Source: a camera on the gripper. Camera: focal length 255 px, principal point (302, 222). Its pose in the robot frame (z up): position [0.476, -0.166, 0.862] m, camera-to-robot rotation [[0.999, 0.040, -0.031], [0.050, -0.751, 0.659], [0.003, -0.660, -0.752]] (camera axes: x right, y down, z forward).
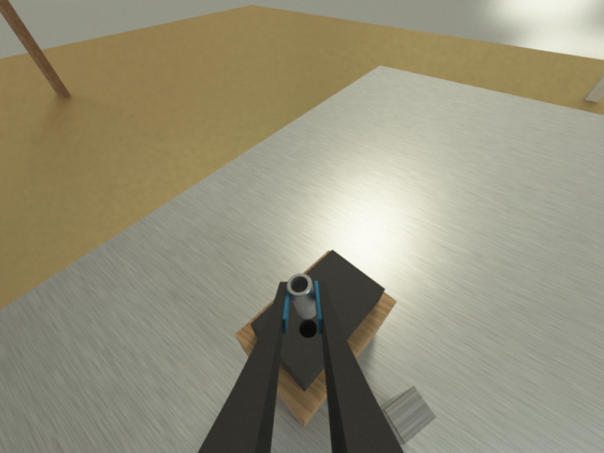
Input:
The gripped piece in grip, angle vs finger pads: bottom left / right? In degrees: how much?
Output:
right, 9°
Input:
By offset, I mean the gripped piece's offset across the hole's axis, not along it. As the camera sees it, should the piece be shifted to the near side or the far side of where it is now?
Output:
the far side
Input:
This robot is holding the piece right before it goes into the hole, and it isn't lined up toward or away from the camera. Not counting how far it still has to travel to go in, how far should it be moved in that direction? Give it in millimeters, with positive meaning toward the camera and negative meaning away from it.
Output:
-3 mm
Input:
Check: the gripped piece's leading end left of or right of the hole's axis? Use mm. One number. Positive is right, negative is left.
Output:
-1
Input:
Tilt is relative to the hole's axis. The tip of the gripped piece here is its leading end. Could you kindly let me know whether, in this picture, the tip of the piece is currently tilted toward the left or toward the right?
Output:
The tip is tilted toward the right.
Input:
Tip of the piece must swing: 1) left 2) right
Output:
1
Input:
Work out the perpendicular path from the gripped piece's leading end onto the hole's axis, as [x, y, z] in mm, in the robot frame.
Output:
[0.9, 3.1, 0.0]
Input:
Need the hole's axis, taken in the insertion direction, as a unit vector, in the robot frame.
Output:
[0.00, 0.00, -1.00]
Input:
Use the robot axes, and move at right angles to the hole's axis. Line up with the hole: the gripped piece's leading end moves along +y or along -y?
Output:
+y
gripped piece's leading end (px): (307, 308)
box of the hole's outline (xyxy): [298, 319, 317, 337]
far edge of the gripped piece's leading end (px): (307, 298)
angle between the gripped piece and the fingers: 53°
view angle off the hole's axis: 19°
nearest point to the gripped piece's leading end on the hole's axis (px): (309, 302)
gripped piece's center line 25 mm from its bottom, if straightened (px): (308, 285)
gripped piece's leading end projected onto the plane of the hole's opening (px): (306, 333)
